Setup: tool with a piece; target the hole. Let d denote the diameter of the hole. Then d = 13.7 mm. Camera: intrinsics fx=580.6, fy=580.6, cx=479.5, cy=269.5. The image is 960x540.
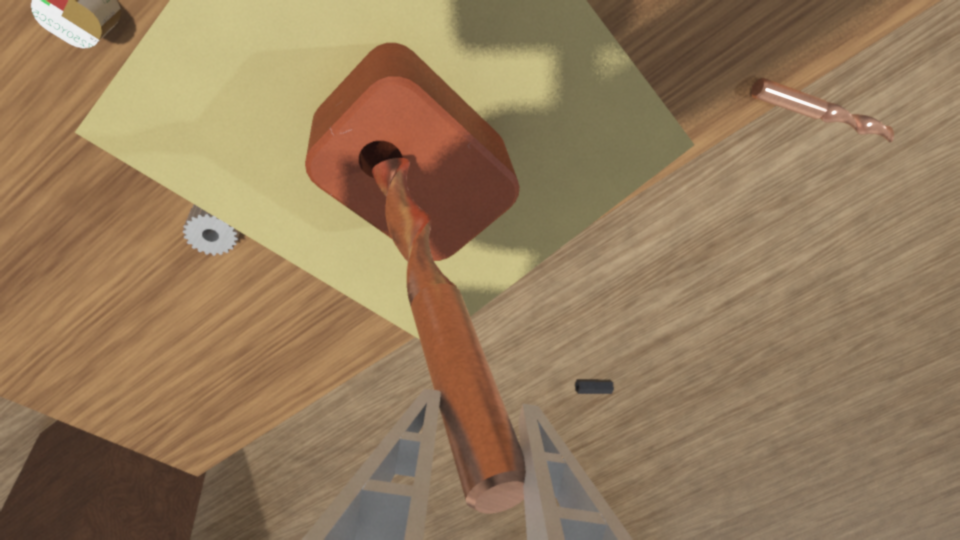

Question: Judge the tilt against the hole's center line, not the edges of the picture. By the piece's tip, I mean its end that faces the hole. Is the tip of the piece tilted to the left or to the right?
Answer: The tip is tilted to the left.
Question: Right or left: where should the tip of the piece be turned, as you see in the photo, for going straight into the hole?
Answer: right
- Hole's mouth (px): [380, 160]
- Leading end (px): [391, 166]
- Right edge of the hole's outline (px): [402, 160]
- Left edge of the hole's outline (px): [358, 160]
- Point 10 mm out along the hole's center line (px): [381, 176]
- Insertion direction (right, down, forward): [-0.14, -0.64, 0.76]
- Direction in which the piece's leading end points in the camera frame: [-0.28, -0.63, 0.72]
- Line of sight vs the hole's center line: 29°
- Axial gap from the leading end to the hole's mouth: 4.5 mm
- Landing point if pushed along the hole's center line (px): [390, 159]
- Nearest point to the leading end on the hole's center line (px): [381, 167]
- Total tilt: 8°
